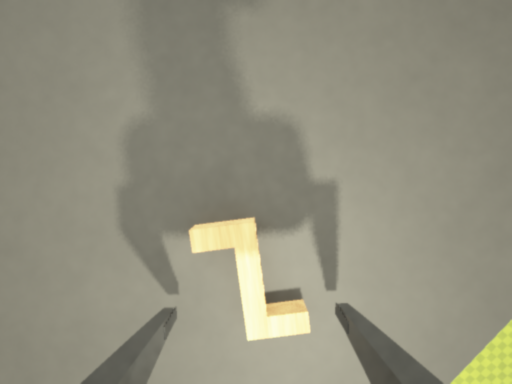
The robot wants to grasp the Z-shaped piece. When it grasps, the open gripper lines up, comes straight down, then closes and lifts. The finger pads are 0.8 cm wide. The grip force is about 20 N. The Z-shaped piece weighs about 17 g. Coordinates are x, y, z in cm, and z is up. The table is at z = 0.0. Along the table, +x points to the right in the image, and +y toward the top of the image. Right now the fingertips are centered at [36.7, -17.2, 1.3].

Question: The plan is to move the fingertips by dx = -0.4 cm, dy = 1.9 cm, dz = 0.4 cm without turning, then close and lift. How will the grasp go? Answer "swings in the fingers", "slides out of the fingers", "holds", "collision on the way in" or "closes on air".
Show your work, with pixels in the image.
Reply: Open fingertips: [167, 288] and [332, 284]
Their height above the table: 1.7 cm
Way in: clear.
Between the pads: nothing. They close 0.3 cm short of it.
Answer: closes on air
